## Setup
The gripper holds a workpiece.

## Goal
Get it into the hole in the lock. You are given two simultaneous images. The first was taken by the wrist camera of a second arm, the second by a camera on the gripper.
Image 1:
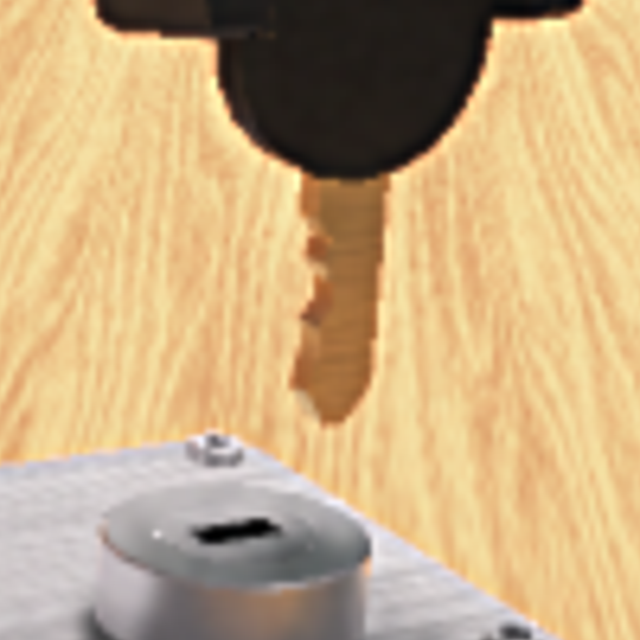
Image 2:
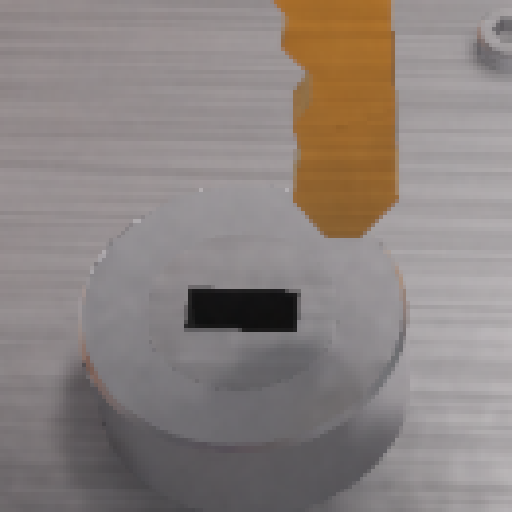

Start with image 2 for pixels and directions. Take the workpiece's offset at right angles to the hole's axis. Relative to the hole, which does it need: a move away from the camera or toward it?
away
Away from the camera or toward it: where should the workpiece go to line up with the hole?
Away from it
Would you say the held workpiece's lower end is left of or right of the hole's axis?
right
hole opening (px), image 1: (236, 531)
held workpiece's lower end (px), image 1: (324, 419)
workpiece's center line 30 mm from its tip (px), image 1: (354, 54)
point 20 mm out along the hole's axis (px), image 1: (253, 293)
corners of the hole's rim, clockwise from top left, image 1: (185, 530), (264, 517), (286, 532), (207, 546)
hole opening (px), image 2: (242, 310)
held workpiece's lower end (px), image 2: (343, 220)
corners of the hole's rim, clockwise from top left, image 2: (188, 288), (300, 291), (297, 333), (183, 330)
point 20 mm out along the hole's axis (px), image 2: (200, 56)
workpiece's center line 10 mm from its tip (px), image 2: (333, 85)
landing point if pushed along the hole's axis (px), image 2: (351, 320)
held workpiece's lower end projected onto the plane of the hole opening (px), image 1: (316, 521)
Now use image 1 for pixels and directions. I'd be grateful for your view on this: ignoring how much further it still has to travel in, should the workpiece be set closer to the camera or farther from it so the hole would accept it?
closer
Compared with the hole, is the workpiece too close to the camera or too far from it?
Too far
